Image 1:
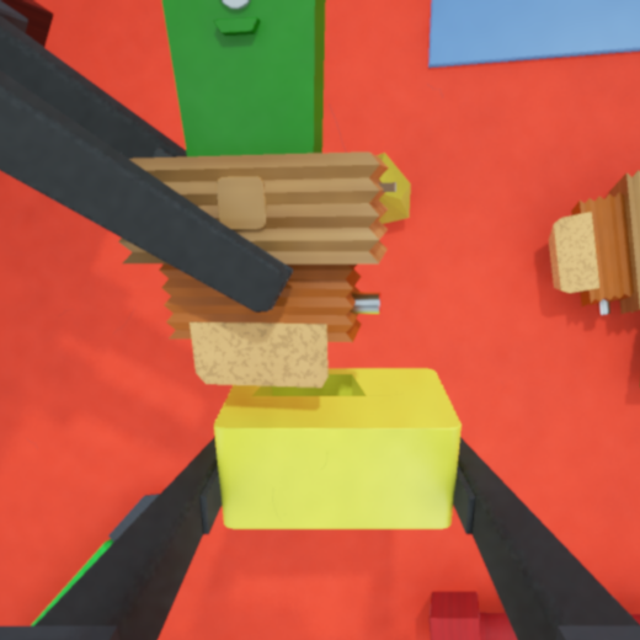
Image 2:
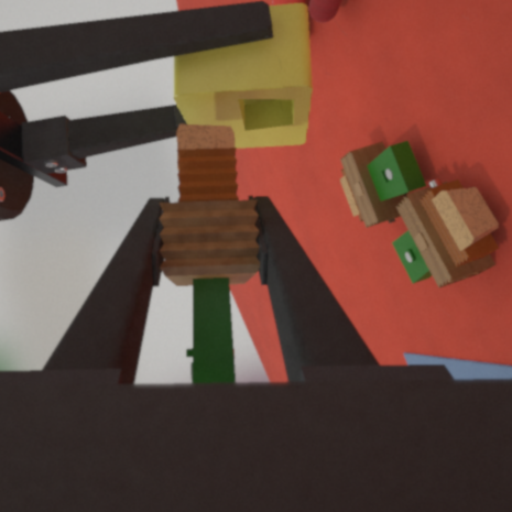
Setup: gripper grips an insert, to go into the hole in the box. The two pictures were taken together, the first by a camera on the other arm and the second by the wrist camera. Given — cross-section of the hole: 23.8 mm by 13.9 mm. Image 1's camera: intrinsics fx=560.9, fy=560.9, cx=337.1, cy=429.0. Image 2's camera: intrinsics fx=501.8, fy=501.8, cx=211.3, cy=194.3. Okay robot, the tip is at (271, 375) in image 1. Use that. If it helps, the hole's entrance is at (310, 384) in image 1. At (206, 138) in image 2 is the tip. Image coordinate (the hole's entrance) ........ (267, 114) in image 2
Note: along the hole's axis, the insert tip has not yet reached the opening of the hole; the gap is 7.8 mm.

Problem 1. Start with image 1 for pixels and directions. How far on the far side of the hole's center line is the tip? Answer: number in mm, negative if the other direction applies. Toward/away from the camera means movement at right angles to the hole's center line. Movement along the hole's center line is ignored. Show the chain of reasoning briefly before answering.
Image 1: tip at (271, 375), hole at (310, 384)
Image 2: tip at (206, 138), hole at (267, 114)
Let g be the gap along the axis, d the offset away from image 1's camera, and s the offset to the right in image 1
s ≈ -7.7 mm
In image 1 it looks 1.9 mm out along the axis: 0.94 g + 0.35 d + 0.01 s = 1.9
In image 2 it looks -16.0 mm across the axis (right is positive): 0.99 d + 0.1 s = -16.0
Solving: g = 7.8 mm, d = -15.4 mm
Final answer: -15.4

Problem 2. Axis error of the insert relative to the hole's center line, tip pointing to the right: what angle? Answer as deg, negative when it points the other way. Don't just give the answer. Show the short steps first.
Tip at (271, 375)
50 mm back along its center line: (249, 56)
If it were straight, that would be at (254, 54)
The difference has a component of 5.6 px to the left
At about 6.76 px/mm, that's 5.6 / 6.76 = 0.8 mm
Its rear end leans asin(0.8 / 50) = 1° that way, so its tip points to the right
Final answer: +1

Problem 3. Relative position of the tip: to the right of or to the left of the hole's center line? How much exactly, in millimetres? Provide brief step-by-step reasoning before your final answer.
Tip at (271, 375), hole at (310, 384)
Gap along the axis ≈ 7.8 mm
Pushed straight in, it lands at (273, 413)
Its miss has a component of 37.8 px to the left
Scale that way ≈ 4.91 px/mm
Offset = 37.8 / 4.91 = 7.7 mm
Final answer: 7.7 mm left

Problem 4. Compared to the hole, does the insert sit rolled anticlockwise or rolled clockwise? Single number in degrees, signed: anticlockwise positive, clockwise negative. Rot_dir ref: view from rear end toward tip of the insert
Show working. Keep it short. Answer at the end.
Across its tip, its midline runs from (218, 373) to (326, 376)
Matched to the hole, that would run from (216, 376) to (326, 374)
So it's rolled about 8° clockwise
Final answer: -8

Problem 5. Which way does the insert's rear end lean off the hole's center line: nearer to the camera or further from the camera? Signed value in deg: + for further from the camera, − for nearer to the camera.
+1
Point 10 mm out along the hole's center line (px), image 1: (309, 339)
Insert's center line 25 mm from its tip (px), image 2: (209, 234)
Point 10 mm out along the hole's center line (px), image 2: (269, 150)
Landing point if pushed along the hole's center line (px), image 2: (205, 109)
